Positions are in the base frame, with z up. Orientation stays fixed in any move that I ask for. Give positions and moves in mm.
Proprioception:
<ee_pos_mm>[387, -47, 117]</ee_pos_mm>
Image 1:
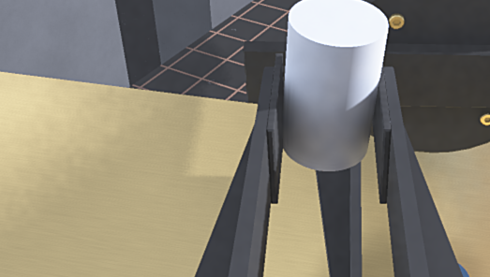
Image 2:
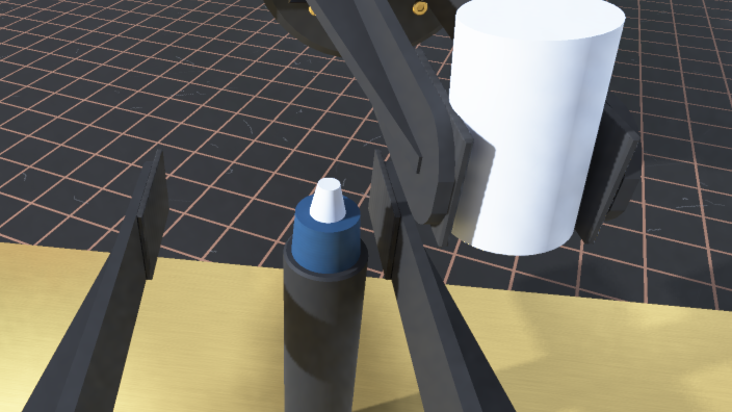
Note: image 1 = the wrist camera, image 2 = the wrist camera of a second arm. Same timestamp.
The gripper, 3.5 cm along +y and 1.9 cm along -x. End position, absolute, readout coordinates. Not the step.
[368, -12, 117]
